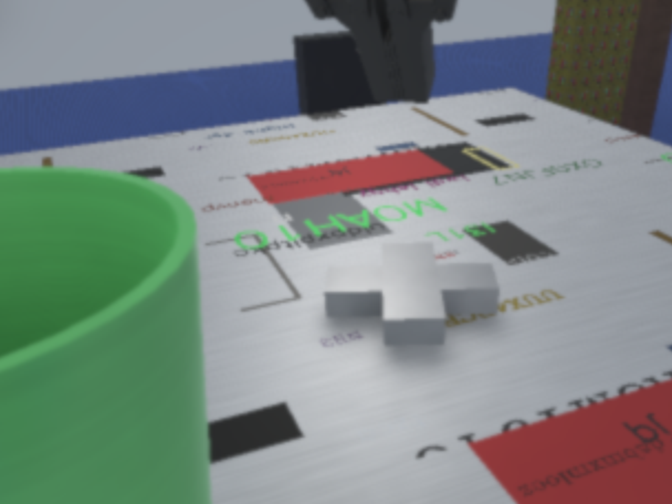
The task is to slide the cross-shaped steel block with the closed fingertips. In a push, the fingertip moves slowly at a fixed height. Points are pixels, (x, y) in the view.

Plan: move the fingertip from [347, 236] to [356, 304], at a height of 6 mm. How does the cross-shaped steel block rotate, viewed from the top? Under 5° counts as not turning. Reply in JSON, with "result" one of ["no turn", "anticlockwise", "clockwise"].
{"result": "anticlockwise"}
